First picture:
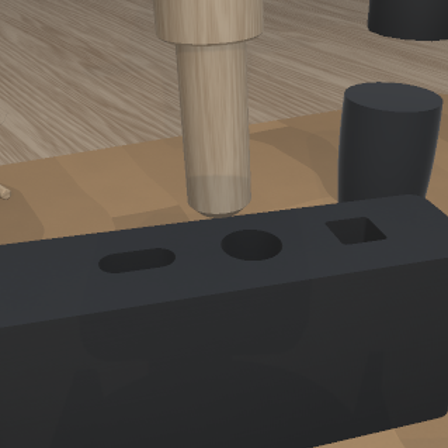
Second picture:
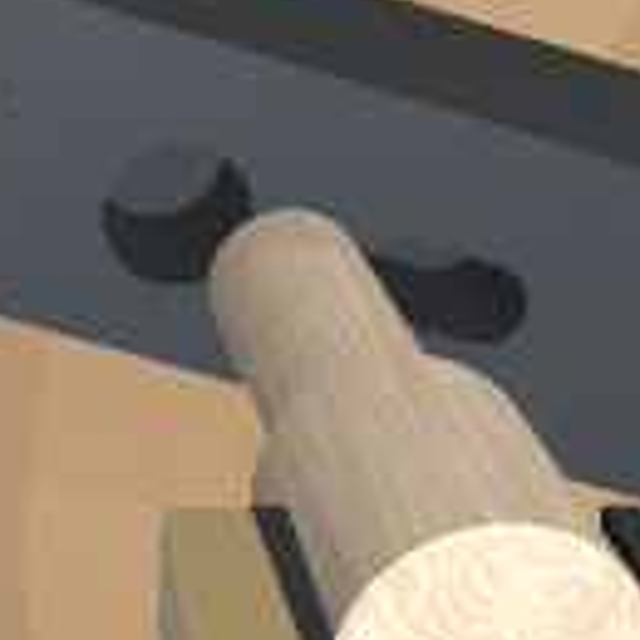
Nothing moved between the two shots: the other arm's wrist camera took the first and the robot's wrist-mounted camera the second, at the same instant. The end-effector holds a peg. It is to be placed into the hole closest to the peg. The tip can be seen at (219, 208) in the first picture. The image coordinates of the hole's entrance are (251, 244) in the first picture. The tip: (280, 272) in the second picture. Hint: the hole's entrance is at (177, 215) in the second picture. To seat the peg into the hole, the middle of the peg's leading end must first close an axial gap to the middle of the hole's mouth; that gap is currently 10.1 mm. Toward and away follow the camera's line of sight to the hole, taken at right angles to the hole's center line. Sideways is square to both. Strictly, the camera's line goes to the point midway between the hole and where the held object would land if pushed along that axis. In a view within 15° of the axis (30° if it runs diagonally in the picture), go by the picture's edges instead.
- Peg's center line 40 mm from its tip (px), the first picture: (208, 6)
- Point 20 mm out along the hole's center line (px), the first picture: (254, 158)
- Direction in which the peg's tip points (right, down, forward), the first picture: [0.03, 0.90, 0.44]
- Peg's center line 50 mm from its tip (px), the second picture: (456, 603)
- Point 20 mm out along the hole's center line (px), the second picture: (209, 303)
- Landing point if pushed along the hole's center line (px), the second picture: (261, 229)
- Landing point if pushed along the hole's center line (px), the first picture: (219, 251)

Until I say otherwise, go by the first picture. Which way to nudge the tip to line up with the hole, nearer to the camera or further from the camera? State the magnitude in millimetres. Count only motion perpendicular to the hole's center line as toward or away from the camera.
Further, 3.0 mm

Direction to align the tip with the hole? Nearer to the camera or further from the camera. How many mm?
Further, 3.0 mm

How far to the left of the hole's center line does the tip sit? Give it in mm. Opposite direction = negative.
6.8

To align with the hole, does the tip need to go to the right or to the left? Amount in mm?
Right, 6.8 mm

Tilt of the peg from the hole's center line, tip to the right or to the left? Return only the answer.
Right

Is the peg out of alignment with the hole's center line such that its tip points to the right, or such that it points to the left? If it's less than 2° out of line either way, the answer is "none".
Right

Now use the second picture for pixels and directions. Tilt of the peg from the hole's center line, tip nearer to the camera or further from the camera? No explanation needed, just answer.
Nearer

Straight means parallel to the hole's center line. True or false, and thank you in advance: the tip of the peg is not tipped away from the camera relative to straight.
True
